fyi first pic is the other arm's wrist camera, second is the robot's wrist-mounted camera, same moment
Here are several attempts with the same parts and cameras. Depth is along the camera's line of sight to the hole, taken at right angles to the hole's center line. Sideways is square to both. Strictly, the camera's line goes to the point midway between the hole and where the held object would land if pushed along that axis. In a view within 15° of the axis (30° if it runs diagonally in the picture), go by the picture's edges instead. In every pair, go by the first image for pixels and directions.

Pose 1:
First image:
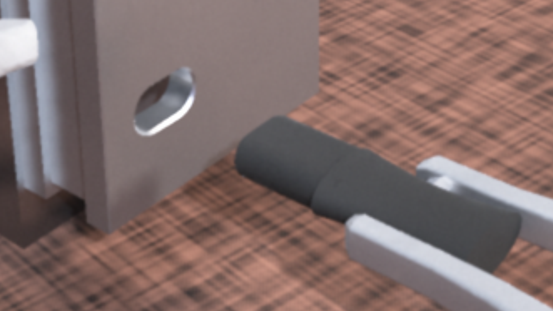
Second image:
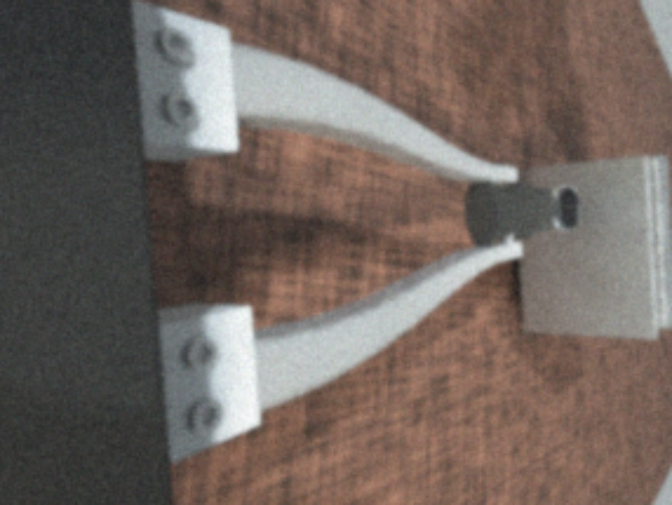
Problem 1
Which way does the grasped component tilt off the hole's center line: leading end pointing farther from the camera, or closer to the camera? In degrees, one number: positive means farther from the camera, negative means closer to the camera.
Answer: 0
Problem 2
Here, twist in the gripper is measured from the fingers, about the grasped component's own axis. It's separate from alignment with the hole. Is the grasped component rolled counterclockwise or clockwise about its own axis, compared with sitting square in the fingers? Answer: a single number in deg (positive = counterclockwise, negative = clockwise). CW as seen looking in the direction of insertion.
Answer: 0
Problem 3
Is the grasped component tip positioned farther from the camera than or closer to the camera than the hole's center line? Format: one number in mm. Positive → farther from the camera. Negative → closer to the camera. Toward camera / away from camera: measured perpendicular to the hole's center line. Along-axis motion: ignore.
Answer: 0.0
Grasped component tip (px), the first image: [260, 144]
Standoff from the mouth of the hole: 24.7 mm

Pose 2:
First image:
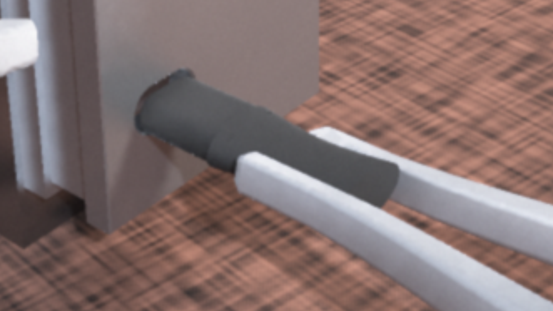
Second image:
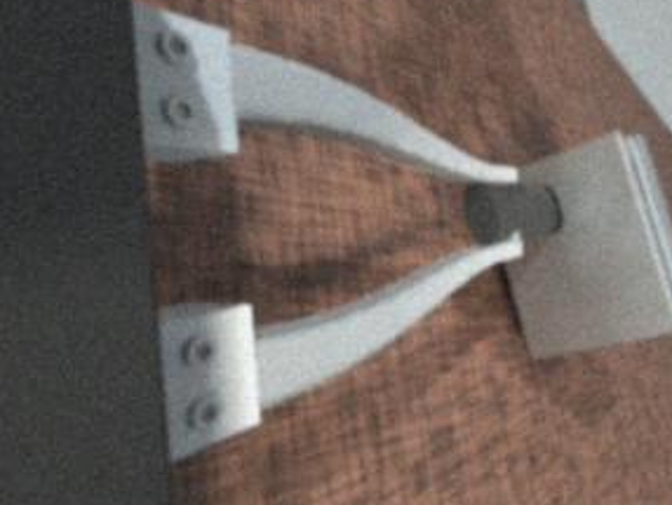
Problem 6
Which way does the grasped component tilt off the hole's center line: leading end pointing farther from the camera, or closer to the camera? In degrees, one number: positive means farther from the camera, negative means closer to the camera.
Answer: 0
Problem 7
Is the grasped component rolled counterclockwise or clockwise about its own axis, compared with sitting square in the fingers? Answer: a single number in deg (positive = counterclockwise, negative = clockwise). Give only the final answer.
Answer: +14
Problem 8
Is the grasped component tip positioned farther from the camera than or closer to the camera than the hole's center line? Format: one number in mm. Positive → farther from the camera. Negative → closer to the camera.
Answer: +0.2
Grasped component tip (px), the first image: [165, 103]
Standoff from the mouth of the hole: 0.2 mm

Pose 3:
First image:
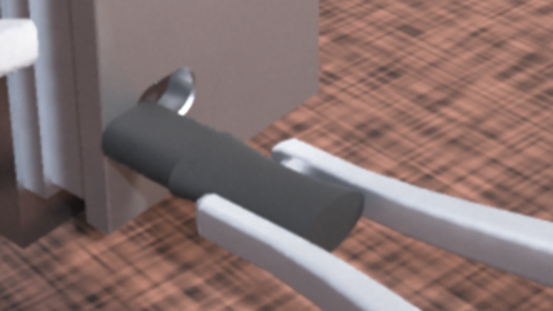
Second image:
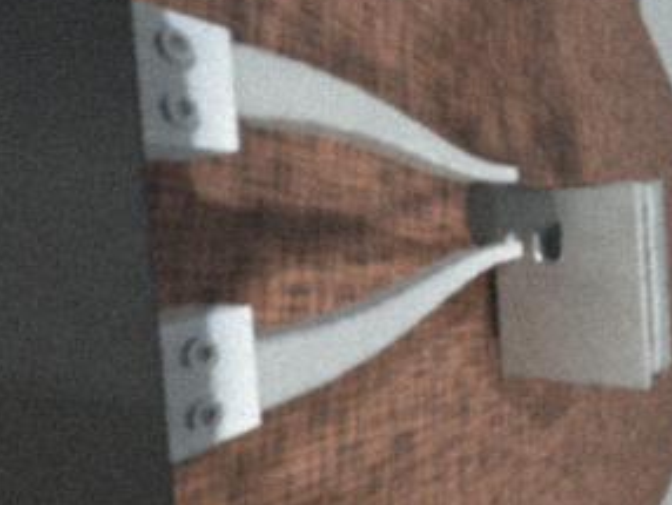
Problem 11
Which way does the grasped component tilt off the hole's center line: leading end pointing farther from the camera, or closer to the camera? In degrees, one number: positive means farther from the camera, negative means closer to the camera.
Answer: 0
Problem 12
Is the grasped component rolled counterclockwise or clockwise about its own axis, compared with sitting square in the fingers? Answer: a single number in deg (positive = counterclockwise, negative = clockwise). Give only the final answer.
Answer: 0
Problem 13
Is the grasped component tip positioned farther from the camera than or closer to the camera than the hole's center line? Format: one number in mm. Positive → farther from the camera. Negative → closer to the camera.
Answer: -8.1
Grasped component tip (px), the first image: [128, 128]
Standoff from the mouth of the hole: 0.2 mm

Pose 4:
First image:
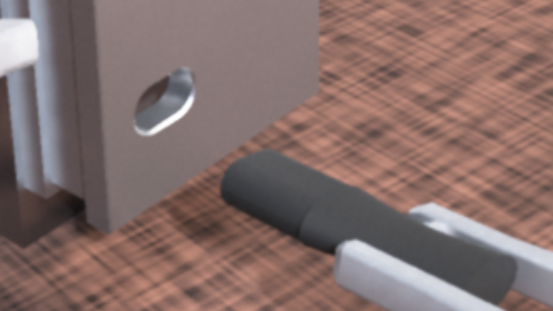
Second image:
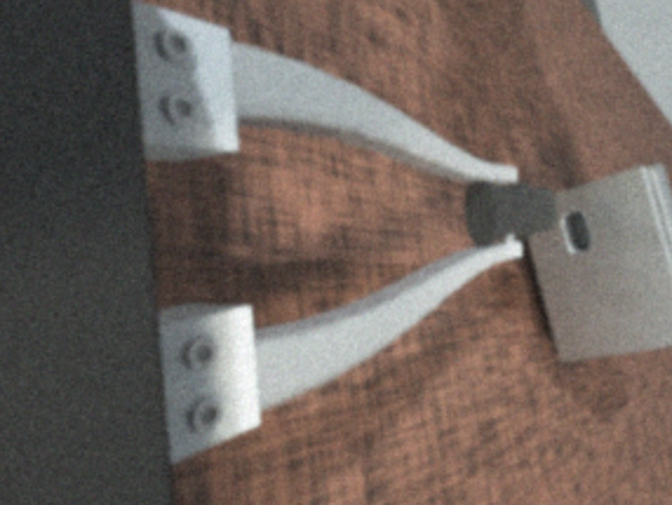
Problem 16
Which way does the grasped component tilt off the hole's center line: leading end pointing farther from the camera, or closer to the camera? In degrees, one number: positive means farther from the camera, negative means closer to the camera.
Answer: 0
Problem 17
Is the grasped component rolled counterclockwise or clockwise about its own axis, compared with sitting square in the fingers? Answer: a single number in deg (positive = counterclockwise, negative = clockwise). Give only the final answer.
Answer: 0
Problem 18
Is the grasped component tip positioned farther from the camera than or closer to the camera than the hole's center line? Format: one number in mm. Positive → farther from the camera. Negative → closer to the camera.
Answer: -8.4
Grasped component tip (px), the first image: [247, 175]
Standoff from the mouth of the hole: 29.9 mm

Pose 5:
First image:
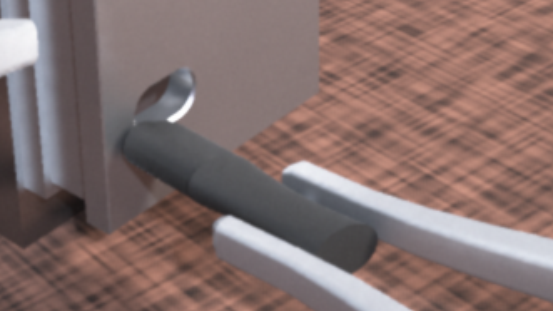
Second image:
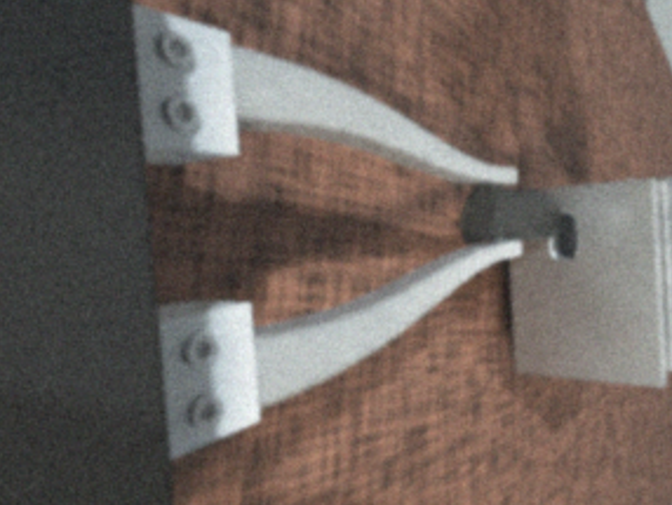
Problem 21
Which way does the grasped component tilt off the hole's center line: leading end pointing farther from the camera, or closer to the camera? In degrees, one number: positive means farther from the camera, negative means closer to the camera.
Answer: +1
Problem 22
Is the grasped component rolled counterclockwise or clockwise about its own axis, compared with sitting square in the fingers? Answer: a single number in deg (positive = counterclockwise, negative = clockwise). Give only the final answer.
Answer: -24
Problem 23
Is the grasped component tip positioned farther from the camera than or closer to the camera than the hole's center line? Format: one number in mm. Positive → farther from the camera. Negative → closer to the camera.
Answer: -1.9
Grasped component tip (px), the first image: [150, 140]
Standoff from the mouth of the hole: 2.0 mm

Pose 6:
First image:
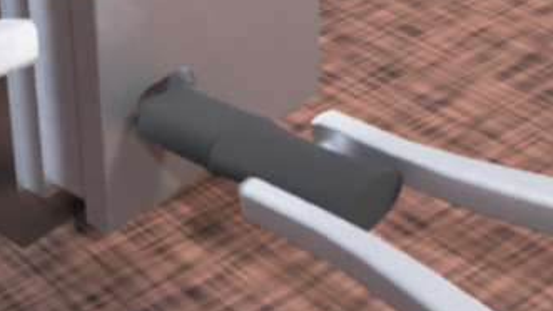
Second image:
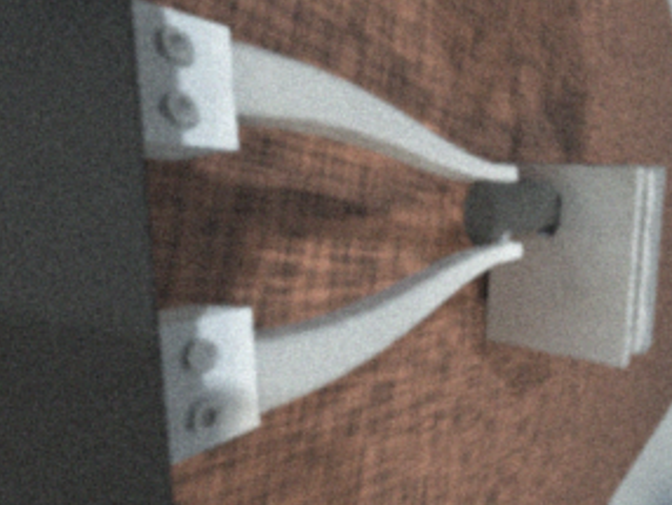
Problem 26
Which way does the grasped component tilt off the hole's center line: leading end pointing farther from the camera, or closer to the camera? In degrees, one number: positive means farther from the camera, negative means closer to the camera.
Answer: -2
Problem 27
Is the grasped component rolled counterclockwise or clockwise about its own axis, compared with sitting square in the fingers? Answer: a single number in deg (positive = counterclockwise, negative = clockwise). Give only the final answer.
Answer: -11
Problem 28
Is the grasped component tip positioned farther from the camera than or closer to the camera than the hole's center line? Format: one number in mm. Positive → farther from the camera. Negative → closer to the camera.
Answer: -2.5
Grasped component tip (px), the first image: [162, 111]
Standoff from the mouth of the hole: 2.1 mm
